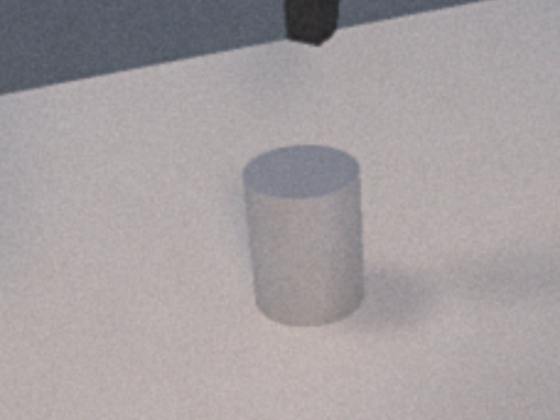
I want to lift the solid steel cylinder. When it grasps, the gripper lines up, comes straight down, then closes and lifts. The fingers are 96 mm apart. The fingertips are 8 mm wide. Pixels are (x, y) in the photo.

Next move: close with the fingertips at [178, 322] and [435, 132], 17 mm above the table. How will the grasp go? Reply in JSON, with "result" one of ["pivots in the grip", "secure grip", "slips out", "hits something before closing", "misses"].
{"result": "secure grip"}
